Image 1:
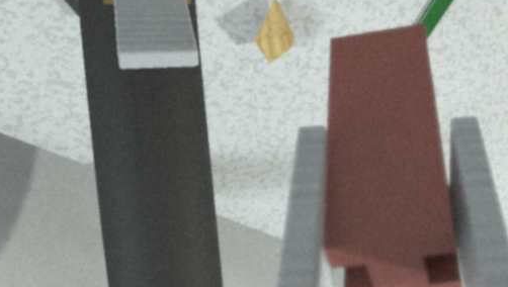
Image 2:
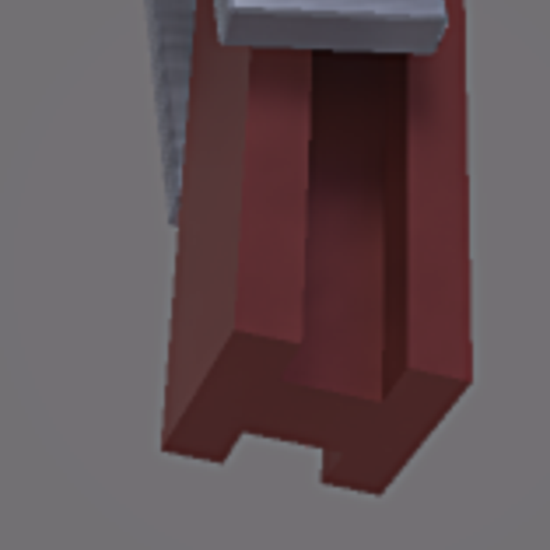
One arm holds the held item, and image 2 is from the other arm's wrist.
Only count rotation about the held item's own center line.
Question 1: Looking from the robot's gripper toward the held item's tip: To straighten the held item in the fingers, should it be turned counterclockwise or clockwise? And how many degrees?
7° clockwise
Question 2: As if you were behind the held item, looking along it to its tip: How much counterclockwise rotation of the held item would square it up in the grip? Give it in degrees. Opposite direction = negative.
-7
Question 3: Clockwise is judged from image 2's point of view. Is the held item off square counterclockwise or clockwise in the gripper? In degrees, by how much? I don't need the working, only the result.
7° clockwise
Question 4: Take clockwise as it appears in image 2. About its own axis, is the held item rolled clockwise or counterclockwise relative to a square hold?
clockwise
